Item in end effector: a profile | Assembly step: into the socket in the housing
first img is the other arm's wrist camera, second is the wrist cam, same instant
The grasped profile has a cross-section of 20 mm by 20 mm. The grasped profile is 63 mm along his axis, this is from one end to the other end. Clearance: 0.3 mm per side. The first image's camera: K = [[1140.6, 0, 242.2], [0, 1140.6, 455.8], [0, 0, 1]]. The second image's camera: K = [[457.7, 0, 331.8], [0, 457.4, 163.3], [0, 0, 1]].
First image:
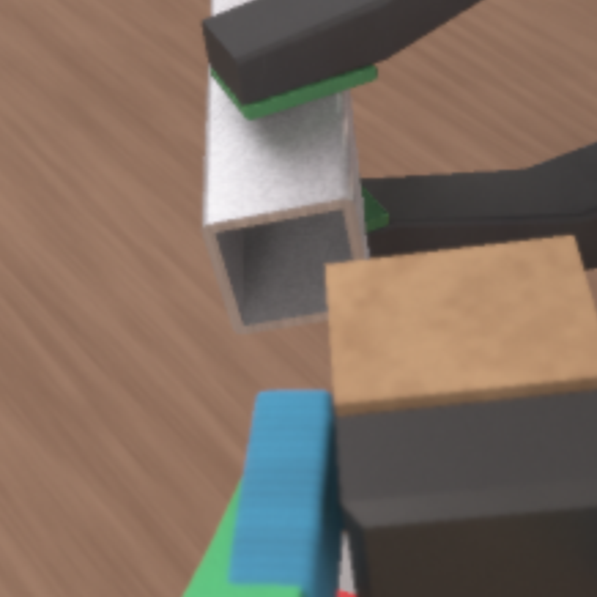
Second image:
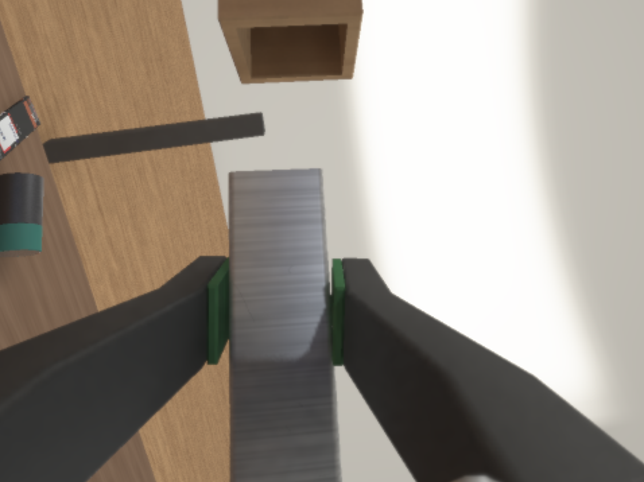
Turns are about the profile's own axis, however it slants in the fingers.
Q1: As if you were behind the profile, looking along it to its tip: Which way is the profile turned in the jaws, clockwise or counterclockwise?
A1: Clockwise
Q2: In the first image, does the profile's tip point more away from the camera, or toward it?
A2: Toward
